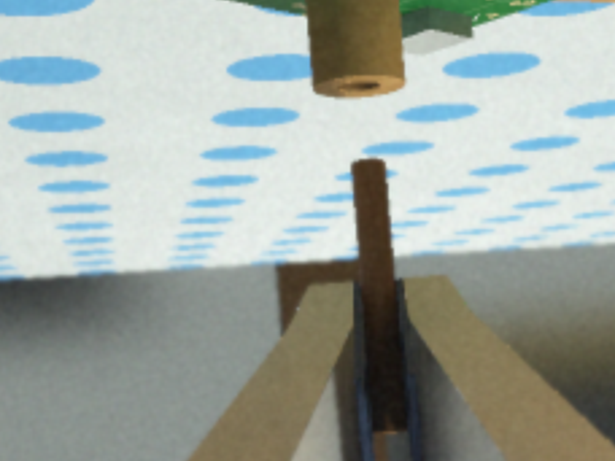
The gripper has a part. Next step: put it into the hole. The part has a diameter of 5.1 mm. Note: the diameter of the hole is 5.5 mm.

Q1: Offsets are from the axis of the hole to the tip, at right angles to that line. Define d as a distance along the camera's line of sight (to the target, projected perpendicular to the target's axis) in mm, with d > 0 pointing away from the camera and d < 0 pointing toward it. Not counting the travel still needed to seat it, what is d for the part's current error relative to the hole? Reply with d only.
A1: 8.3
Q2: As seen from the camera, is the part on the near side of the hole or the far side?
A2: far
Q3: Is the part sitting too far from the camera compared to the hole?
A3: Yes
